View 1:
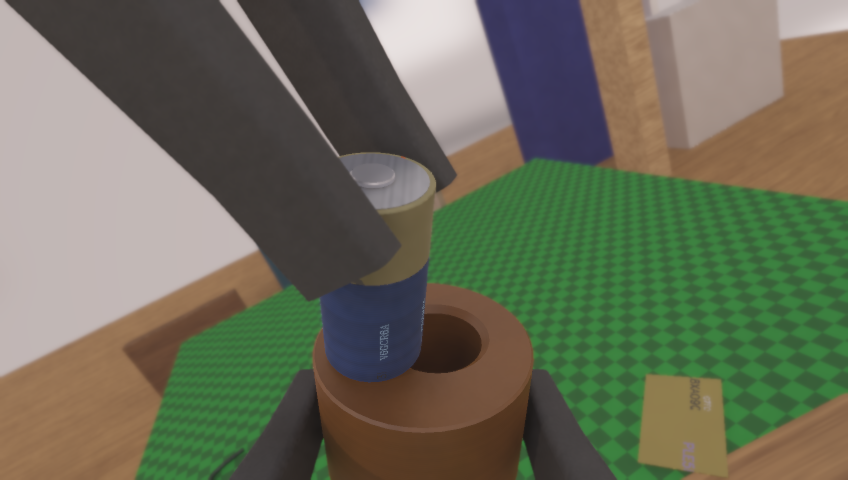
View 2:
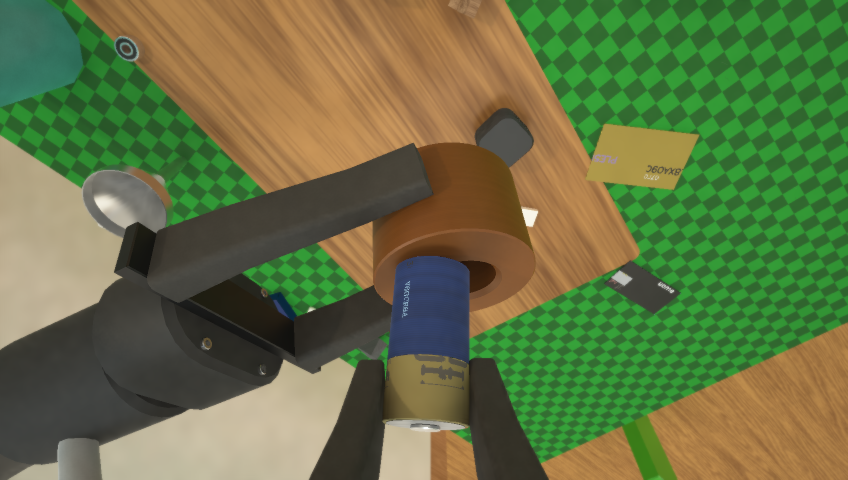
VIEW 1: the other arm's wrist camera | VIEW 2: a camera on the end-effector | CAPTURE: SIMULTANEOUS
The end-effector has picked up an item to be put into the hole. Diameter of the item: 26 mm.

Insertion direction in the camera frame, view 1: [0.00, 0.90, 0.44]
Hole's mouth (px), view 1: [435, 335]
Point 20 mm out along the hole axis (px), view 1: [436, 275]
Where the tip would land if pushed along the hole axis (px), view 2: [431, 265]
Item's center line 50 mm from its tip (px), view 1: [372, 178]
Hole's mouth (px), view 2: [462, 282]

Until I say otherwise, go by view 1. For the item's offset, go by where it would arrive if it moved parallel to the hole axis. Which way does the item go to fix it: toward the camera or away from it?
Away from the camera, 5.4 mm.
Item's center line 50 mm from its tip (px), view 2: [425, 425]
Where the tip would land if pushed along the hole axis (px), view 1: [374, 349]
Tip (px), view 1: [373, 342]

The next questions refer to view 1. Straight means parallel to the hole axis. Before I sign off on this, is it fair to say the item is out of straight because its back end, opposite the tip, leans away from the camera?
No

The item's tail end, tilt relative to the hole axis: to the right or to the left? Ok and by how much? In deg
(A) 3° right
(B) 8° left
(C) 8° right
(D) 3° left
A
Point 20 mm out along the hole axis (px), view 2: [470, 331]
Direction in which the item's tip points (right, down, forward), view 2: [0.05, -0.87, 0.49]

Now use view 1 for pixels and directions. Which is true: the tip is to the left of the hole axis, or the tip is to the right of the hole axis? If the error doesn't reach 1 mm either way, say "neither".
Left
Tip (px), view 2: [432, 271]
